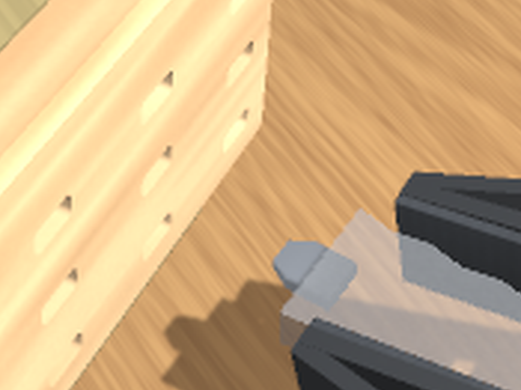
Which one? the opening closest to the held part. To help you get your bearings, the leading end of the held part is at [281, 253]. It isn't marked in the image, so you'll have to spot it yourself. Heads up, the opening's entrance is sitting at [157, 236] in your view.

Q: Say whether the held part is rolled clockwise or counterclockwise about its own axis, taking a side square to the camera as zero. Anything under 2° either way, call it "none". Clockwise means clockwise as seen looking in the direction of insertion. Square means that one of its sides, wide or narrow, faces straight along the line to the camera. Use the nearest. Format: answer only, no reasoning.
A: clockwise

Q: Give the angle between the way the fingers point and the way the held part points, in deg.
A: 10°

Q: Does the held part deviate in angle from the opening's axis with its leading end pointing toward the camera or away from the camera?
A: away

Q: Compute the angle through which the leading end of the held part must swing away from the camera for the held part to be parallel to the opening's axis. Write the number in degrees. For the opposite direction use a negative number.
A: -5

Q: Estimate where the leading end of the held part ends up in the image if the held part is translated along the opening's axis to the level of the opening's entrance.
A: [165, 207]

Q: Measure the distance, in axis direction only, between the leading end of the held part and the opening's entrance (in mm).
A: 15.4 mm

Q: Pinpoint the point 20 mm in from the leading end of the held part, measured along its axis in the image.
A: [431, 335]

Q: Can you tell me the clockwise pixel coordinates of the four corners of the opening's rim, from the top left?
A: [171, 209], [170, 227], [143, 264], [142, 246]

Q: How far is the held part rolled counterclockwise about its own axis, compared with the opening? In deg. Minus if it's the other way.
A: +9

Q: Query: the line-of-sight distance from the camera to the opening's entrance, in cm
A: 15.8 cm

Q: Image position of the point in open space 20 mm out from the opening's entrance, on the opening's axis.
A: [307, 298]

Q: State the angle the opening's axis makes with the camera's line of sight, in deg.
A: 71°

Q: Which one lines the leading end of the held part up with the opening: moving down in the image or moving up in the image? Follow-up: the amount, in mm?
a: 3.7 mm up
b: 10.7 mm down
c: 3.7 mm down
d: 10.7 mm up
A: c

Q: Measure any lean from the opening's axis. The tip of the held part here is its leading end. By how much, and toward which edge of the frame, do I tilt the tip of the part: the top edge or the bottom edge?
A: 6° toward the bottom edge

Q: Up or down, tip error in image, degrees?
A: Up 6°

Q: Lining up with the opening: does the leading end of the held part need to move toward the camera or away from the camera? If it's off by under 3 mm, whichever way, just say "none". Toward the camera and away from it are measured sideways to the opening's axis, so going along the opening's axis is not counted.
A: none

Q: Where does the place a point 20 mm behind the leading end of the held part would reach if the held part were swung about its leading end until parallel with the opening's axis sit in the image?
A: [442, 318]

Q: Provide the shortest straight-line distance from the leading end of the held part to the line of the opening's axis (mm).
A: 3.9 mm
